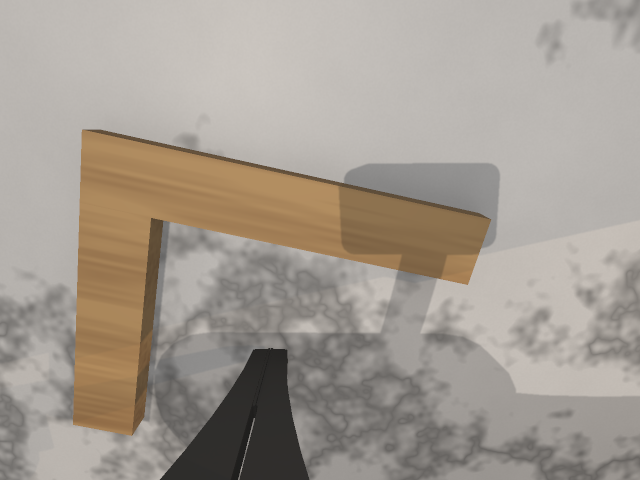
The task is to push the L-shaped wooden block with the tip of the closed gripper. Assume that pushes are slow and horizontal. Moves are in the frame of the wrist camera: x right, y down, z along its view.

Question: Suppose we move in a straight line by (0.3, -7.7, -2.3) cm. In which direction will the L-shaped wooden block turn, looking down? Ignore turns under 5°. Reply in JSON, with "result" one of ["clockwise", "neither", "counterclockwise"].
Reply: {"result": "counterclockwise"}
